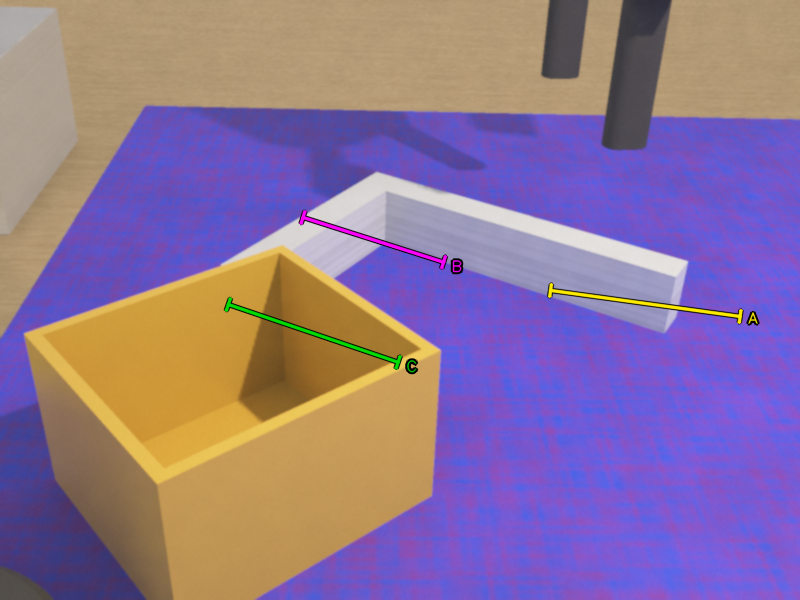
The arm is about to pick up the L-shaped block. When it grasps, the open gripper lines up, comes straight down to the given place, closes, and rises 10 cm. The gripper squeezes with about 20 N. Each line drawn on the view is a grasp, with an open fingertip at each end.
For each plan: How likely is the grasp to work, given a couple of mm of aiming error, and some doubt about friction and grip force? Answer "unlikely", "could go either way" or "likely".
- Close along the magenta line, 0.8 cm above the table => likely
